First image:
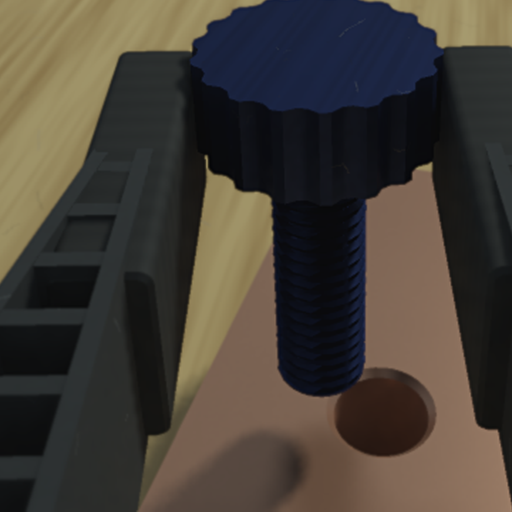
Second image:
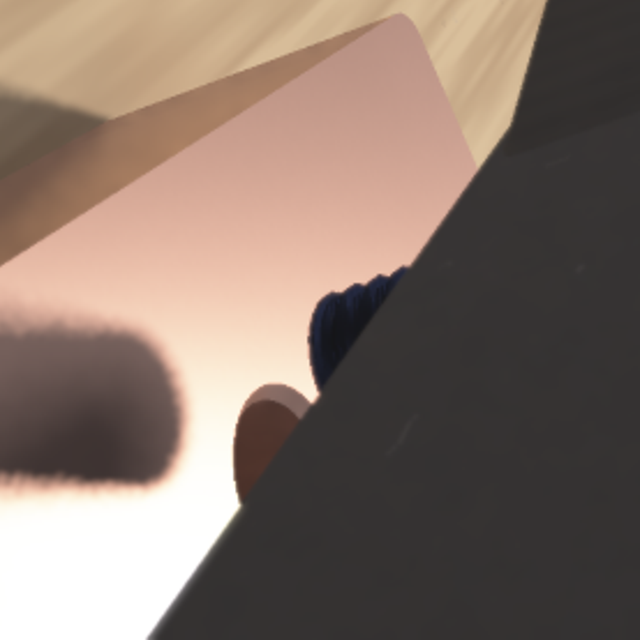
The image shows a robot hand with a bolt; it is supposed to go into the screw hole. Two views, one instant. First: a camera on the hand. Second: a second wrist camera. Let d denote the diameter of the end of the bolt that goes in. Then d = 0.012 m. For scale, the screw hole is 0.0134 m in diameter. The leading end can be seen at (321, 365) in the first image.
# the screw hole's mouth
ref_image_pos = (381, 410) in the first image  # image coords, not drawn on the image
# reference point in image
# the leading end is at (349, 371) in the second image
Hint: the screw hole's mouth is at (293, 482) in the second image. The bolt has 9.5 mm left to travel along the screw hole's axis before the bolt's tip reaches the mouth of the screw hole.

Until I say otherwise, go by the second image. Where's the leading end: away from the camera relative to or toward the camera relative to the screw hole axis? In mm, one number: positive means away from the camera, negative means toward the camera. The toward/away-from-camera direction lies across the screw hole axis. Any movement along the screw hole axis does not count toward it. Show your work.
The second image: leading end at (349, 371), screw hole at (293, 482)
The first image: leading end at (321, 365), screw hole at (381, 410)
Let g be the gap along the axis, d the offset away from the second image's camera, and s the offset downward in the second image
s ≈ -6.5 mm
In the second image it looks 5.5 mm out along the axis: 0.86 g + 0.51 d + 0.01 s = 5.5
In the first image it looks -8.2 mm across the axis (right is positive): 0.5 d + 0.86 s = -8.2
Solving: g = 9.6 mm, d = -5.2 mm
Answer: -5.2

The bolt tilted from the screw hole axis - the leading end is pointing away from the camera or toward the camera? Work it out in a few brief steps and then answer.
If it were straight, the bolt would be seen about 62° from end-on
It's seen about 64° from end-on
Its rear end leans 64 - 62 = 2° away from the camera, so its leading end points toward the camera
Answer: toward
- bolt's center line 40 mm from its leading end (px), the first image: (317, 112)
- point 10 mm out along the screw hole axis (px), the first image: (382, 358)
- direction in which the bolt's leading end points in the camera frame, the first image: [0.01, 0.90, 0.43]
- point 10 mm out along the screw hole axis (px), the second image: (411, 444)
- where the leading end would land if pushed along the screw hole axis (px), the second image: (234, 409)
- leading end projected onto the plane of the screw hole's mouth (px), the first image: (322, 414)
